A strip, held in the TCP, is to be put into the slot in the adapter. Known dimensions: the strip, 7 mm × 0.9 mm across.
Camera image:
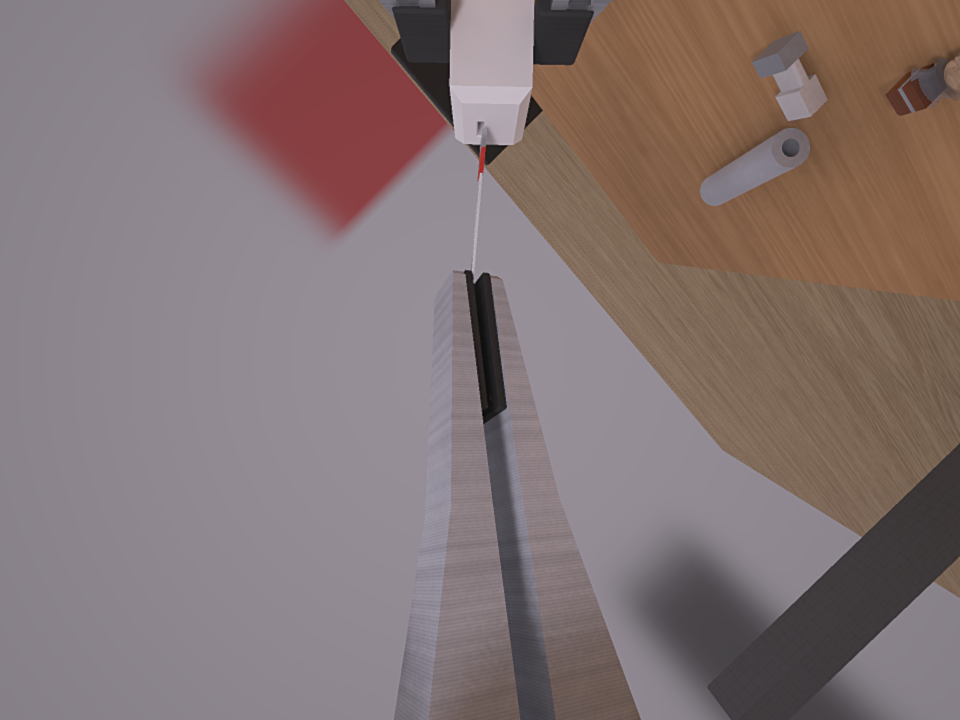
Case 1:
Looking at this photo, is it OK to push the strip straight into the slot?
Not yet. Tilt the strip's tail end 3.8° right, pivoting on its tip. Roll it 4.2° counterclockwise, as seen from its tail end. Shift the strip 0.7 mm left and 1.1 mm to the near side. Then push it straight in.

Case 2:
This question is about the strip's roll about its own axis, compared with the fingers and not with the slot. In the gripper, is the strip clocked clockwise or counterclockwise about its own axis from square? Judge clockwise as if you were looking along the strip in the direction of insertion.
Counterclockwise

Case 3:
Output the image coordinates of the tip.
(483, 134)

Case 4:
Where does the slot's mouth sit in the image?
(481, 129)

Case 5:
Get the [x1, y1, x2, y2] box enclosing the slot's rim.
[477, 121, 484, 136]

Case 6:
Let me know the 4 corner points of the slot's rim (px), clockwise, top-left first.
(477, 121), (484, 122), (484, 136), (477, 136)

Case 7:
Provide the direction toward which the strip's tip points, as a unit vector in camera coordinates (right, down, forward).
[0.08, -1.00, -0.04]

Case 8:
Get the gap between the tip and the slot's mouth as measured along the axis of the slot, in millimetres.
0.8 mm

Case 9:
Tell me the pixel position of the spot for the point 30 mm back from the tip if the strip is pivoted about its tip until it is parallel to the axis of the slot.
(481, 262)

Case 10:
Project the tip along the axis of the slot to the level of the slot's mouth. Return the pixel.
(483, 131)
